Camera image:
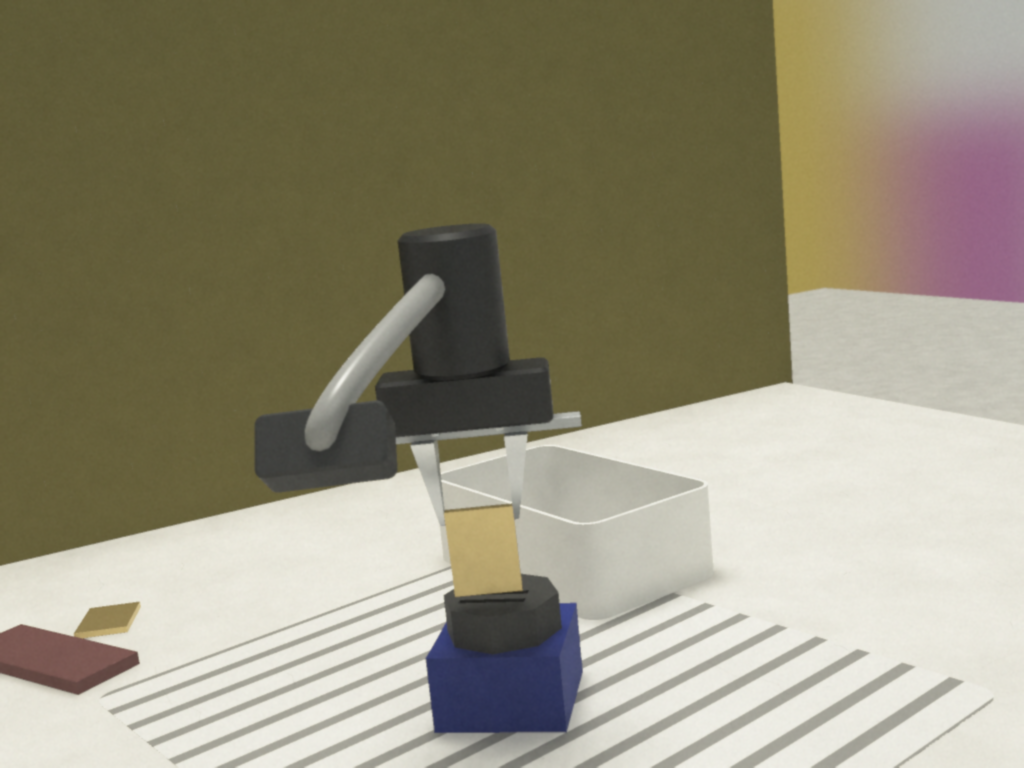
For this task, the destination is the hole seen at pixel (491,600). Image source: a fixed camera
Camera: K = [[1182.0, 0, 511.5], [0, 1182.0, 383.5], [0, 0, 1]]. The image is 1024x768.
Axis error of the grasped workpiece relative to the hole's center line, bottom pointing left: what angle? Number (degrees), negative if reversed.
-1
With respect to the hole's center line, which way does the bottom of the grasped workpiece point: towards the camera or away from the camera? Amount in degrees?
away, 4°
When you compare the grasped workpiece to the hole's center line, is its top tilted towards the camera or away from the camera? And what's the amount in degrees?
towards, 4°
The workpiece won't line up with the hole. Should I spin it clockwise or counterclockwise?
Spin it 9° clockwise.
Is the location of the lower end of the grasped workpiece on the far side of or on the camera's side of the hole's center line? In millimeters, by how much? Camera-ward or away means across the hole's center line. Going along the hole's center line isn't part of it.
camera's side, 6.6 mm
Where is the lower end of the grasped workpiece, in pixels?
x=488, y=591
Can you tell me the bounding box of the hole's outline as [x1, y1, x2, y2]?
[457, 598, 525, 603]
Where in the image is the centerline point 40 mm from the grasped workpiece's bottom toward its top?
x=480, y=524
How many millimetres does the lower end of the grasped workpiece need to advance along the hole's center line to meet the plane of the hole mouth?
7.9 mm
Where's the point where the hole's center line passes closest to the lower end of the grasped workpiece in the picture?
x=490, y=587
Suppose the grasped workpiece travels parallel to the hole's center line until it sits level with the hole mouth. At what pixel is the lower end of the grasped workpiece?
x=490, y=605
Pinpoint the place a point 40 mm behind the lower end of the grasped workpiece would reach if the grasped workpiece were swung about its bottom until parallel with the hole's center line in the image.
x=481, y=522
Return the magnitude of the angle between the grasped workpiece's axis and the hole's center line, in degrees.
4°
